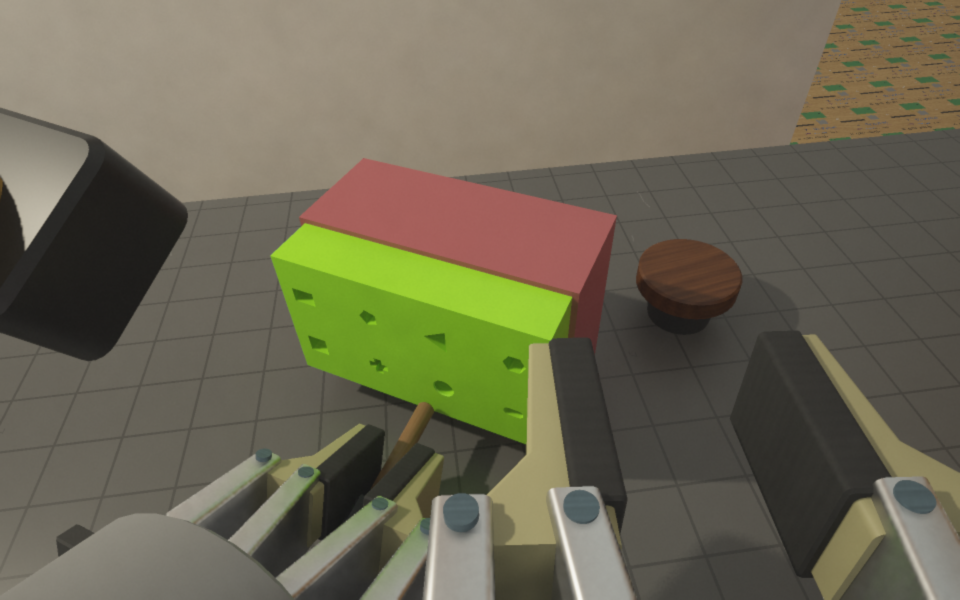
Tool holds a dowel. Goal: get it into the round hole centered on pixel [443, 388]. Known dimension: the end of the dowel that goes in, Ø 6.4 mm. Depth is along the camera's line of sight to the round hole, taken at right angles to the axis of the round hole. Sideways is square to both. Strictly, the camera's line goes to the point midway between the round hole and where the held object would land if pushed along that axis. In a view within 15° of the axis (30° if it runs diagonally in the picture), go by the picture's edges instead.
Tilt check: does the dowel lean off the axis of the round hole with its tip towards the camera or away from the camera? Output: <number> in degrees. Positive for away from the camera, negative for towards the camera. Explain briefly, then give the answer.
Tip at (427, 406)
20 mm back along its center line: (402, 451)
If it were straight, that would be at (400, 450)
The difference has a component of 0.5 px towards the camera
At about 1.29 px/mm, that's 0.5 / 1.29 = 0.4 mm
Its tail end leans asin(0.4 / 20) = 1° that way, so its tip points away from the camera
Answer: +1
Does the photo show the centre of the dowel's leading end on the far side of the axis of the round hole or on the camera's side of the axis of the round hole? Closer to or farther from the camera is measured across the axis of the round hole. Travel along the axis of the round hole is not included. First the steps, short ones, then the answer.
Tip at (427, 406), round hole at (443, 388)
Gap along the axis ≈ 1.7 mm
Pushed straight in, it lands at (429, 402)
Its miss has a component of 19.3 px away from the camera
Scale that way ≈ 1.46 px/mm
Offset = 19.3 / 1.46 = 13.2 mm
Answer: far side
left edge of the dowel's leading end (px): (421, 403)
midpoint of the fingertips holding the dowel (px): (397, 464)
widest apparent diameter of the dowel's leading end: 13 px
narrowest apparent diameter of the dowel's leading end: 7 px
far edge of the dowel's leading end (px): (425, 409)
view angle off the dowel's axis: 59 deg
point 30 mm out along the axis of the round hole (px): (400, 457)
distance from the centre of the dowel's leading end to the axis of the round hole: 13.3 mm
